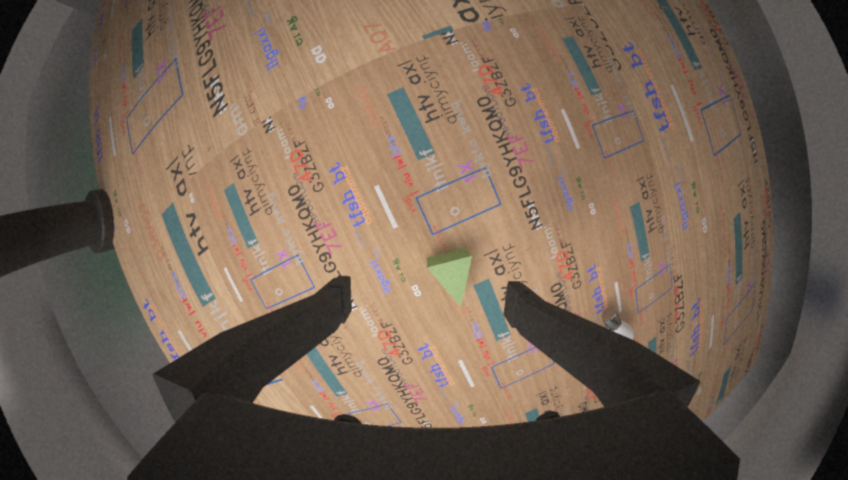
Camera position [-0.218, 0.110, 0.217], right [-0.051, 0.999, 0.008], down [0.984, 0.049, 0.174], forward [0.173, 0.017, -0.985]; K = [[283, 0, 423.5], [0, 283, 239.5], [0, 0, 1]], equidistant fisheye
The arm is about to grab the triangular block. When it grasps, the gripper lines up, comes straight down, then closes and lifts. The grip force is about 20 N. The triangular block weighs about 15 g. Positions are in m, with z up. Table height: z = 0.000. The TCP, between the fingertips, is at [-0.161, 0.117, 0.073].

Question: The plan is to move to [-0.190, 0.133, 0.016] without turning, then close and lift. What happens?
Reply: The fingers miss it, and close on air.

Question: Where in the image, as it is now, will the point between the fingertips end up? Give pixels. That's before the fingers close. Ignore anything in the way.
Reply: [450, 232]
